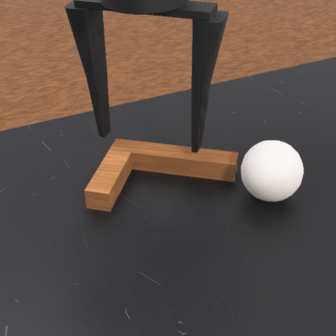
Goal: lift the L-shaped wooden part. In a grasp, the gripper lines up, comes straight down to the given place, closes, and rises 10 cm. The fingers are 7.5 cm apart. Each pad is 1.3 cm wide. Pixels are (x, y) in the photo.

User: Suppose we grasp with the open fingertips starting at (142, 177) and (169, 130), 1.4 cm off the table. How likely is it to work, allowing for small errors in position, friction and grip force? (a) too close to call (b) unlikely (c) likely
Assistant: a
